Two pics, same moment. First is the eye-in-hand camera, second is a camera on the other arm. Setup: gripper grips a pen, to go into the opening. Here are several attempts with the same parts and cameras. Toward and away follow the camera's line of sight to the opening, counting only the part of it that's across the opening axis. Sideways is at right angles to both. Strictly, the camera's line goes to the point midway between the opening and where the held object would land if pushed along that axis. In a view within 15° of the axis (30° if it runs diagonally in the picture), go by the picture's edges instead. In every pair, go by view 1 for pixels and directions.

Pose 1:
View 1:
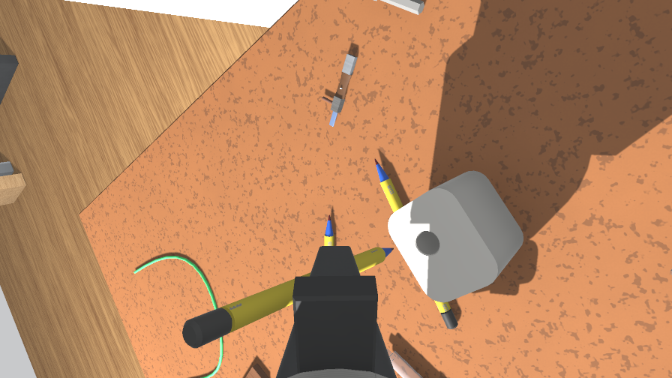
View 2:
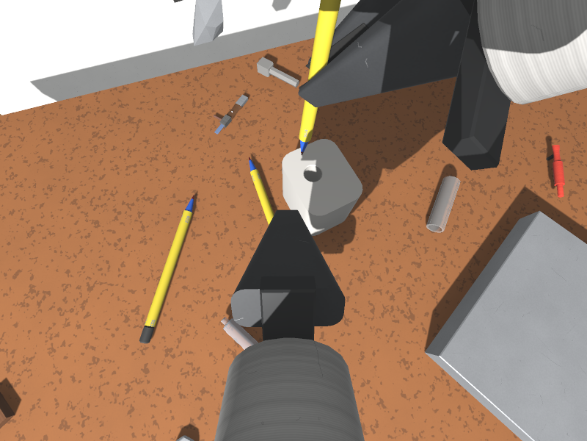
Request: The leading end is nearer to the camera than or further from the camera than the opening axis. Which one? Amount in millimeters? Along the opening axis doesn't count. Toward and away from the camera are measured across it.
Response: Further, 5.7 mm
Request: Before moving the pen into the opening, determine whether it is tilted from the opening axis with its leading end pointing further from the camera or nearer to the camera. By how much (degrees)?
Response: Further, 7.7°
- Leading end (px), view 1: (393, 248)

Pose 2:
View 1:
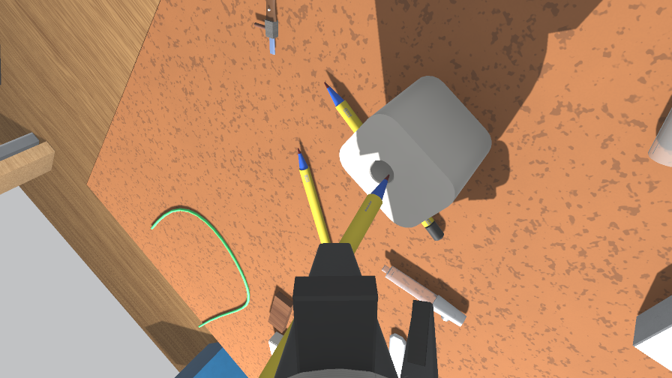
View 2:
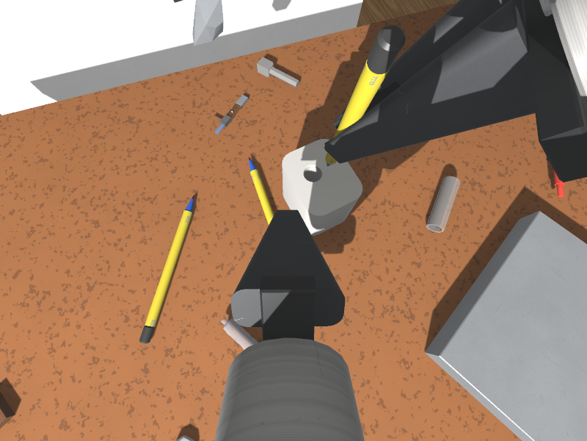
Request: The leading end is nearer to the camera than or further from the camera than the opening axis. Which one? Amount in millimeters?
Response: Nearer, 8.5 mm
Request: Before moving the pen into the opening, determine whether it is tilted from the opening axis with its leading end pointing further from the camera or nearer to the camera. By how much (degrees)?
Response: Nearer, 7.4°
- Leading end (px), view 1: (389, 174)
